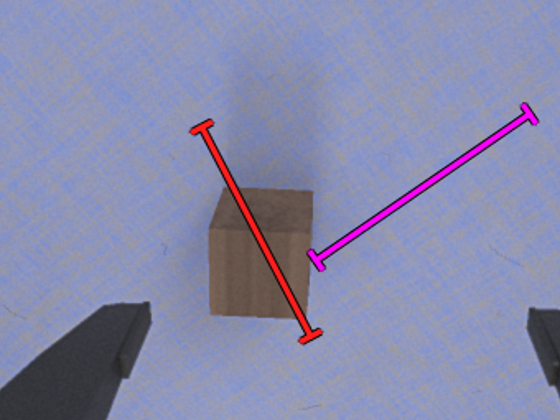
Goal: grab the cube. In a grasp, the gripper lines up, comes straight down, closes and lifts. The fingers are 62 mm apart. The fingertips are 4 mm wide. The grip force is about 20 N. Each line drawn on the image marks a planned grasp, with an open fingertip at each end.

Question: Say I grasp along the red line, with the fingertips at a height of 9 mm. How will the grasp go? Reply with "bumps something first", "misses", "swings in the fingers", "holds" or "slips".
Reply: holds
